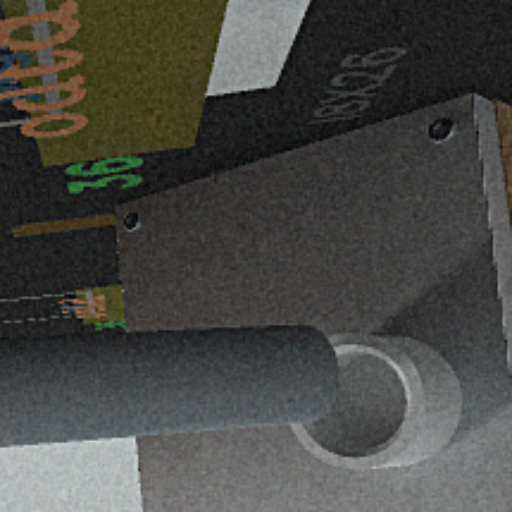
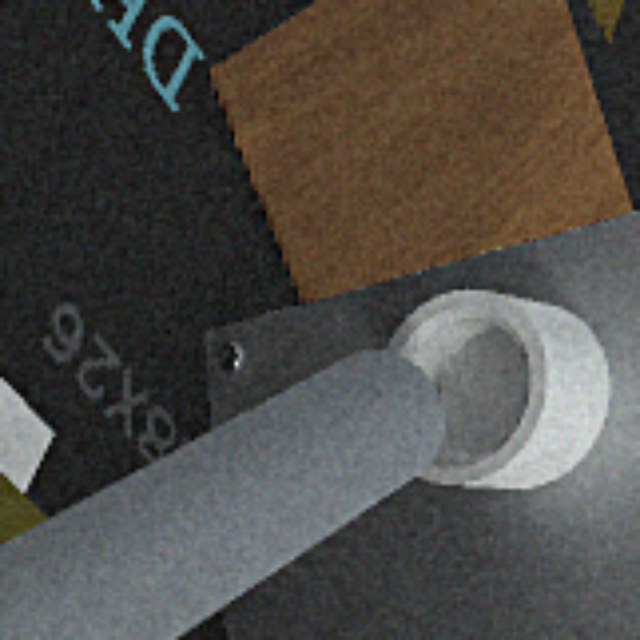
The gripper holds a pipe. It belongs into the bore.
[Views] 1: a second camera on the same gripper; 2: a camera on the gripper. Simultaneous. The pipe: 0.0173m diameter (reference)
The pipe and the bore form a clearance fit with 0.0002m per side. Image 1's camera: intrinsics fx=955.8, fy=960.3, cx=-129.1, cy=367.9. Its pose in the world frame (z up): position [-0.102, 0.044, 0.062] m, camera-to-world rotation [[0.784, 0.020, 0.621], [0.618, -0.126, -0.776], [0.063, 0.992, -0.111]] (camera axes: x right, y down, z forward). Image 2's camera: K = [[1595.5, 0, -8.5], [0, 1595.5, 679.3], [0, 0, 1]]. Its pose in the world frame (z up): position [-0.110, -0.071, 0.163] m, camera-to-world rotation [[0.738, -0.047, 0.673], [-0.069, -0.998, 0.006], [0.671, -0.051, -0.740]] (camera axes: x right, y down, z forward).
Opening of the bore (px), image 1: [351, 401]
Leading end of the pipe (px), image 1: [302, 373]
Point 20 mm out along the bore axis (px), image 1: [294, 401]
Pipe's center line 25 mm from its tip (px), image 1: [181, 381]
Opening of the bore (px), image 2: [457, 387]
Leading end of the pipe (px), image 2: [380, 417]
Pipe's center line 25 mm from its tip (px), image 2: [274, 481]
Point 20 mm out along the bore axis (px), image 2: [366, 375]
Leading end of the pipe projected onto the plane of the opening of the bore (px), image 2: [424, 421]
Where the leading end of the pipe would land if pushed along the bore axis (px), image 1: [329, 374]

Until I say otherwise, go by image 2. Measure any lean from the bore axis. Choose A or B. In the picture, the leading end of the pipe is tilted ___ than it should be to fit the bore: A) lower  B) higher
B

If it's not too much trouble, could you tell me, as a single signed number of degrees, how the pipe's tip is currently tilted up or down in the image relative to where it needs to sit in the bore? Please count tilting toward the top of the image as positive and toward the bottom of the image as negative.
+20°

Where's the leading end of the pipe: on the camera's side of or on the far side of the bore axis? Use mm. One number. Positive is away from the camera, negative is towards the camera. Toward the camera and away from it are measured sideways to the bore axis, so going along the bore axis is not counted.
+4.0

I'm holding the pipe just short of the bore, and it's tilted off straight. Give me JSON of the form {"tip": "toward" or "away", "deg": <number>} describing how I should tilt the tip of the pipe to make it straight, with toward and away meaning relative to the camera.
{"tip": "toward", "deg": 8}

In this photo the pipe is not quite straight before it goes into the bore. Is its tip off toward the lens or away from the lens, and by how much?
Away from the lens, 8°
